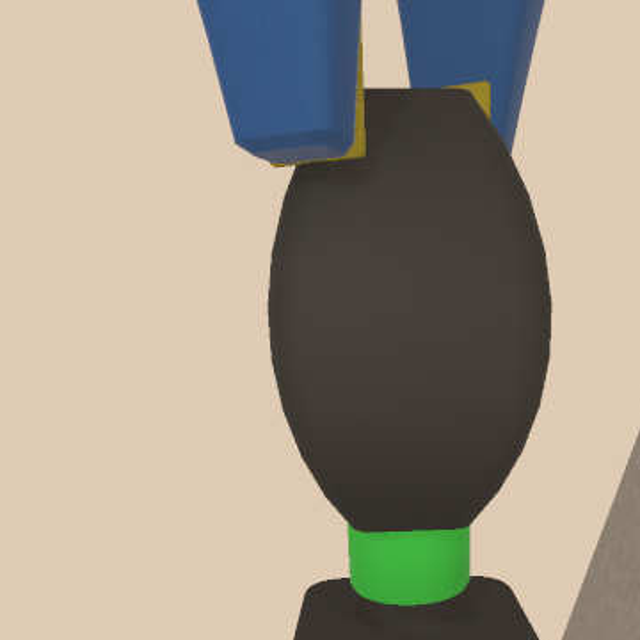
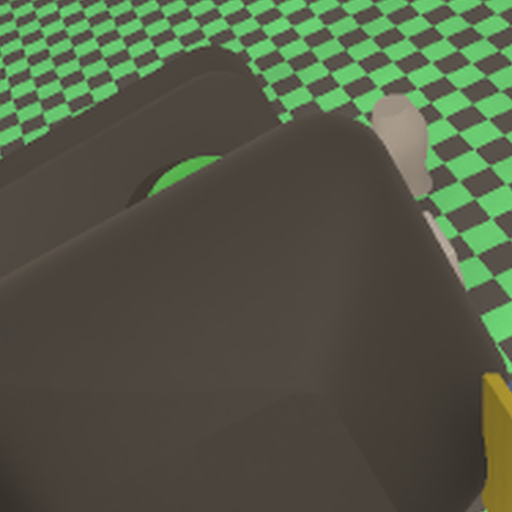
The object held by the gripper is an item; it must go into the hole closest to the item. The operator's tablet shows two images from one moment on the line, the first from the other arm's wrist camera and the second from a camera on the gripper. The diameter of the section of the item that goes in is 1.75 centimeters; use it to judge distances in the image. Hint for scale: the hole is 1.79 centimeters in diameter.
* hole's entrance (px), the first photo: (414, 609)
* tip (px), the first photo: (410, 582)
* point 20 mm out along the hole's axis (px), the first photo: (414, 473)
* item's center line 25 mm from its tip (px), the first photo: (406, 412)
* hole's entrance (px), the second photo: (195, 228)
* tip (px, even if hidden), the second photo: (214, 223)
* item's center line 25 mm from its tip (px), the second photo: (218, 312)
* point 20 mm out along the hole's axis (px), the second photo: (206, 294)
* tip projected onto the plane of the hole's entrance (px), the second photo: (212, 214)
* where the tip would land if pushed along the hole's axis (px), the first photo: (410, 602)
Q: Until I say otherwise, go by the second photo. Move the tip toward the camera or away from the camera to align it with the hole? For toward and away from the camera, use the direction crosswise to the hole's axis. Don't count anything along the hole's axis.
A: away
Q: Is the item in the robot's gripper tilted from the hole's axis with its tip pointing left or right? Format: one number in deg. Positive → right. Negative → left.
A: 4
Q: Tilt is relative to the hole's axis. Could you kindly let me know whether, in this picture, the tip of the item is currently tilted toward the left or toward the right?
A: The tip is tilted toward the right.
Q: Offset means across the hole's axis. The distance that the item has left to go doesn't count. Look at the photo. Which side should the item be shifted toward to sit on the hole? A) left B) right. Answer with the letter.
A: A
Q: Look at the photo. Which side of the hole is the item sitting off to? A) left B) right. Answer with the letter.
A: B
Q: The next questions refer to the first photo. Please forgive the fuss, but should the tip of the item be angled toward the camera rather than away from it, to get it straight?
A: Yes
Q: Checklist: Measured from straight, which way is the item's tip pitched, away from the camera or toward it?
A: The tip is pitched 3° away from the camera.
